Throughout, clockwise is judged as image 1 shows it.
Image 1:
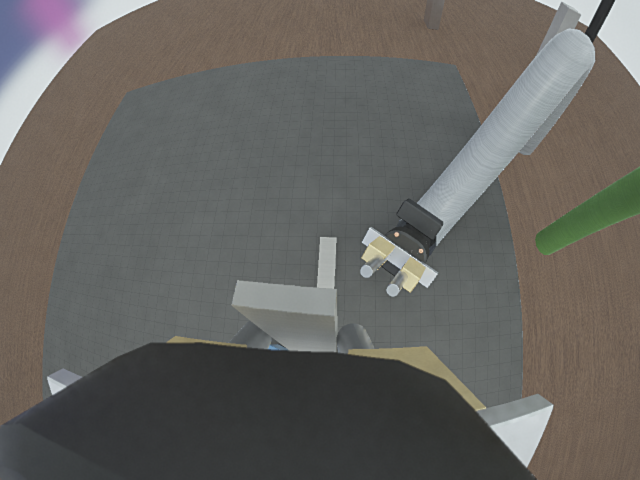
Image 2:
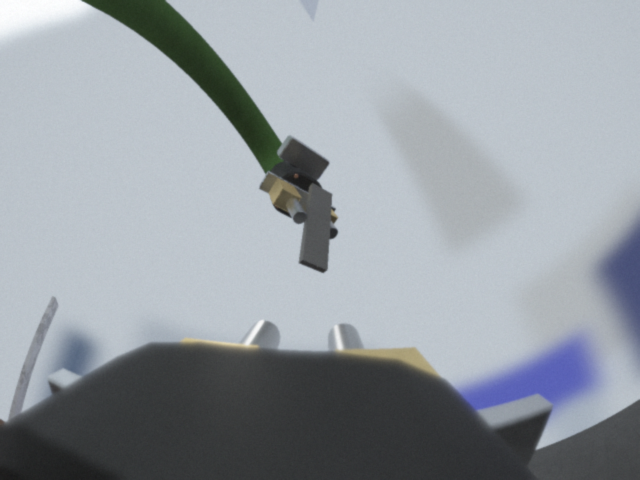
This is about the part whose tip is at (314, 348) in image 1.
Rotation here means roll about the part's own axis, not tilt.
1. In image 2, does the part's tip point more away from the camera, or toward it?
toward
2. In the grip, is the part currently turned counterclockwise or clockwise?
clockwise
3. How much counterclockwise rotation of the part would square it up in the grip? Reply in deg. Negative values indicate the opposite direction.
5
